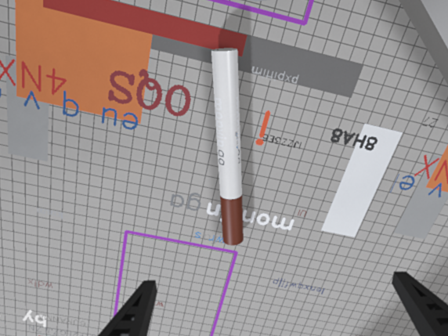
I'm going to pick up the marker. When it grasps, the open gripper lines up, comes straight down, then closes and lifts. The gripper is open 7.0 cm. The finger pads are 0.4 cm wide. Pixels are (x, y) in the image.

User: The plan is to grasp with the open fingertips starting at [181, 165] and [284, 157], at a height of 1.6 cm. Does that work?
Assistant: No.
